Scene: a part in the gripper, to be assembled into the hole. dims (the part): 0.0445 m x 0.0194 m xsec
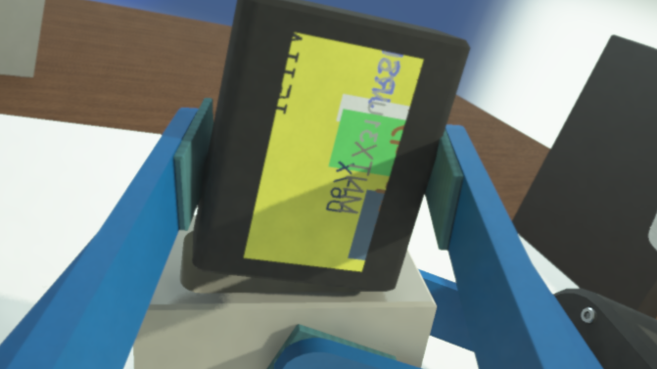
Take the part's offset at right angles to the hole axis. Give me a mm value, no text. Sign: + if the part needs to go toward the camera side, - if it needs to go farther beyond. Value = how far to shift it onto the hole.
-7

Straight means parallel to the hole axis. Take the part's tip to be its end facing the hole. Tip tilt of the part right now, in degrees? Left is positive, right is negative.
+7°

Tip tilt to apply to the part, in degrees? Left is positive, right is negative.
-7°

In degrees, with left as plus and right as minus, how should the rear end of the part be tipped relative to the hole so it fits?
+7°

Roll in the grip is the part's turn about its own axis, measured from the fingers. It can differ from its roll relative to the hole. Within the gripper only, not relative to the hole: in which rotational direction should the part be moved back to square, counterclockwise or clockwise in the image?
Clockwise

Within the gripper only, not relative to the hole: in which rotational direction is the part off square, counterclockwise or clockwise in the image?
Counterclockwise

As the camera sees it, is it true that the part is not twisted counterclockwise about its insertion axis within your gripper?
No

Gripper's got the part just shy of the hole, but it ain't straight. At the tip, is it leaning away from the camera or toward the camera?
Toward

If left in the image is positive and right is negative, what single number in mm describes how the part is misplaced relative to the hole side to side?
-1 mm
